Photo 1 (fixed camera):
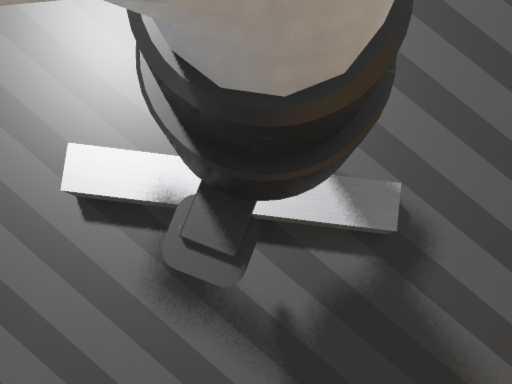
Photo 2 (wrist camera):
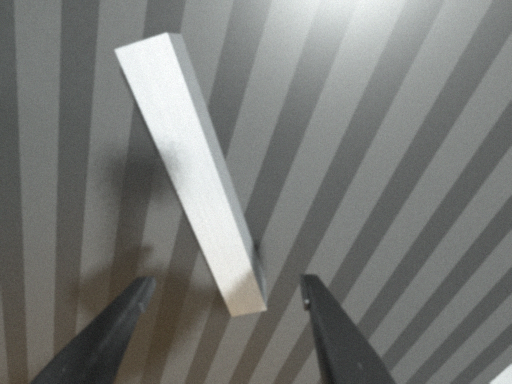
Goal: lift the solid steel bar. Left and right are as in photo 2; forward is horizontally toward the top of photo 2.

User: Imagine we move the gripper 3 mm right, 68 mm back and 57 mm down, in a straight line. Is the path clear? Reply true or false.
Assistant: true

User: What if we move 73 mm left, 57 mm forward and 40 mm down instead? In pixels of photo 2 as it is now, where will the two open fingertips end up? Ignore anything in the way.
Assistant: (26, 146) and (160, 143)

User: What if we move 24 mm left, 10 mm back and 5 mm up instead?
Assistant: (106, 302) and (250, 300)

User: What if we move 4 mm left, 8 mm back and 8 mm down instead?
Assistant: (155, 281) and (289, 279)

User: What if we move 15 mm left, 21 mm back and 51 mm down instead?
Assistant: (161, 250) and (266, 248)

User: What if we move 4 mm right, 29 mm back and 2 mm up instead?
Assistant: (169, 323) and (304, 322)

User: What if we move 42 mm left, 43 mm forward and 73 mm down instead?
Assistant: (115, 150) and (225, 148)

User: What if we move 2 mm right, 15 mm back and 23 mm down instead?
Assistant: (174, 271) and (295, 269)

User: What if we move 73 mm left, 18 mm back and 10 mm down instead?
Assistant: (34, 291) and (163, 289)
